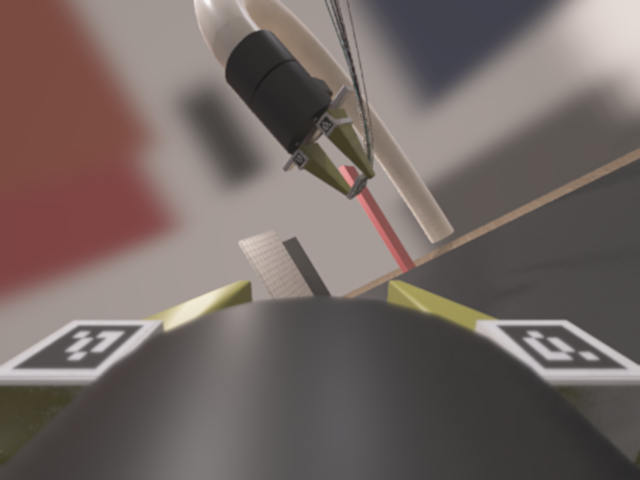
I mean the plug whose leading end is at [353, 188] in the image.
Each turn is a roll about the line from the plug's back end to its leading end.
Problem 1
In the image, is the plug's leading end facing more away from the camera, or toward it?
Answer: toward
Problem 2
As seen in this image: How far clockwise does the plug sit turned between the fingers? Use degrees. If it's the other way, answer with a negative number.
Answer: -16
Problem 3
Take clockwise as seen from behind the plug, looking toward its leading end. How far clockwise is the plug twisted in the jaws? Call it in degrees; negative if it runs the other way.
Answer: 16
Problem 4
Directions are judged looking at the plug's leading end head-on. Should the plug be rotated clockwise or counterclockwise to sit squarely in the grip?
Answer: clockwise
